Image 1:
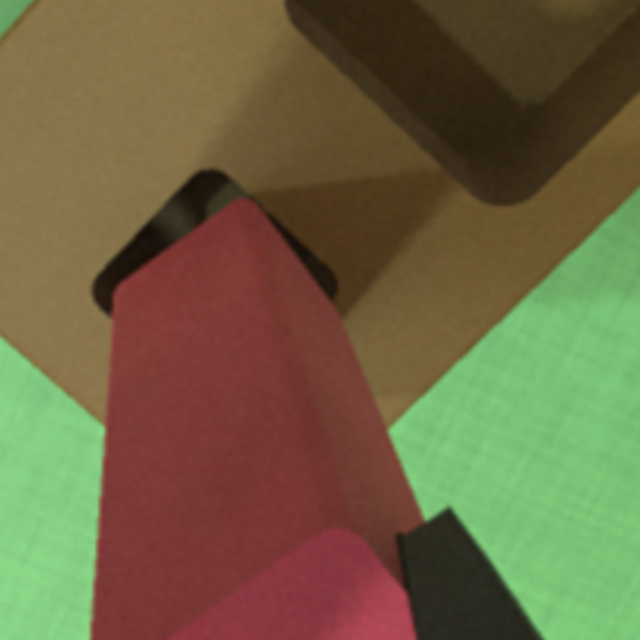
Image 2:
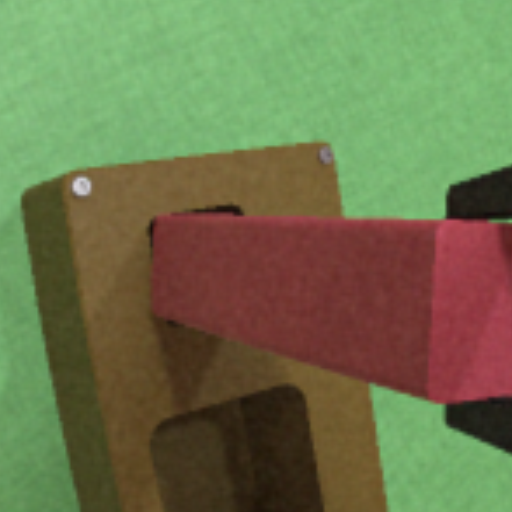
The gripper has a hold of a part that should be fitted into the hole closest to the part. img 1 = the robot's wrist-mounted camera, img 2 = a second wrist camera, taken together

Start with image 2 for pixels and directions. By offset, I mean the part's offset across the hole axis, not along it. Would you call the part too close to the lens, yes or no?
Yes
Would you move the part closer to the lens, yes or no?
No
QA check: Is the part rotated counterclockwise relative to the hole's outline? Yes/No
No
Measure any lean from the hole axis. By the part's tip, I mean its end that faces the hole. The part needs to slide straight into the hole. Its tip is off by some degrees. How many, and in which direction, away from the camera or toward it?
4 degrees, away from the camera.
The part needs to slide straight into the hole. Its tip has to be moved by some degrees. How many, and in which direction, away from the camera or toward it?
4 degrees, toward the camera.
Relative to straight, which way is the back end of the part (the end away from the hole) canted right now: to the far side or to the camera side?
Camera side
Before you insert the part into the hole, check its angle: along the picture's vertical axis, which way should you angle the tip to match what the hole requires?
Down
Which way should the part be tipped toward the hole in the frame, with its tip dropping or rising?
dropping
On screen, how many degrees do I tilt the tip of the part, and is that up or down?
5°, down
